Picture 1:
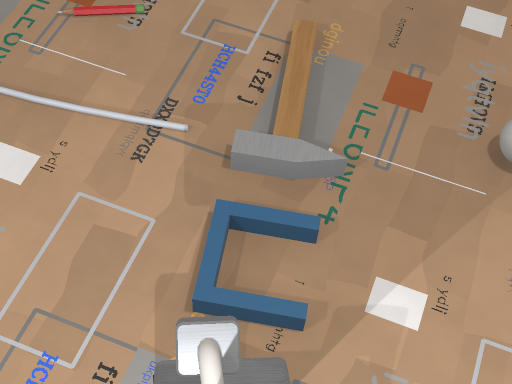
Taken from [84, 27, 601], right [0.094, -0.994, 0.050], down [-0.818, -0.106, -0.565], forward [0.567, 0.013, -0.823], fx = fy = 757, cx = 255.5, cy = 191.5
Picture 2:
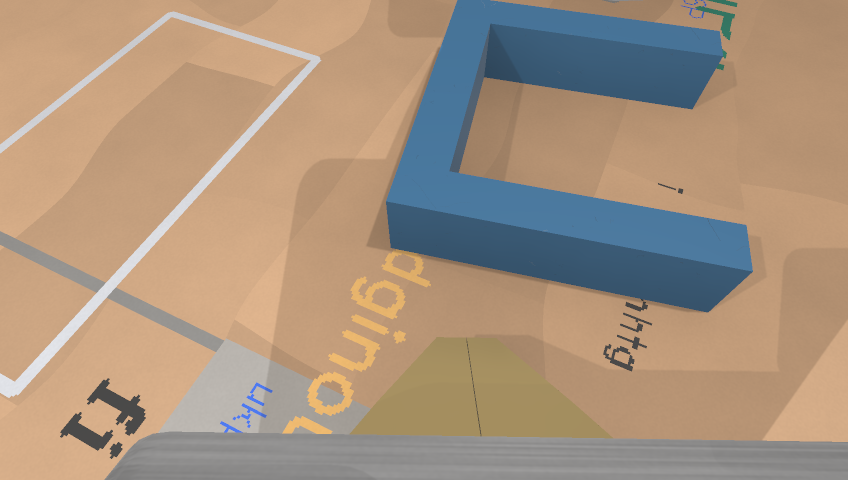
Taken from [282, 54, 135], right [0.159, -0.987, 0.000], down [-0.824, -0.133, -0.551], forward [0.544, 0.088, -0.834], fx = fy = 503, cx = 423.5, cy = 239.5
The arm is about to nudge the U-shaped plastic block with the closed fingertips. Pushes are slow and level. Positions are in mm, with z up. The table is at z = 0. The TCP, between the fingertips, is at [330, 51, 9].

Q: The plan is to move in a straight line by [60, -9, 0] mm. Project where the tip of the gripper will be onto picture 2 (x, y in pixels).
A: [513, 186]

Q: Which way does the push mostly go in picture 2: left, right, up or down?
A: up

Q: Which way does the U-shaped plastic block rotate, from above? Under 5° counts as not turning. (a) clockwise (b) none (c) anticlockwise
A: b
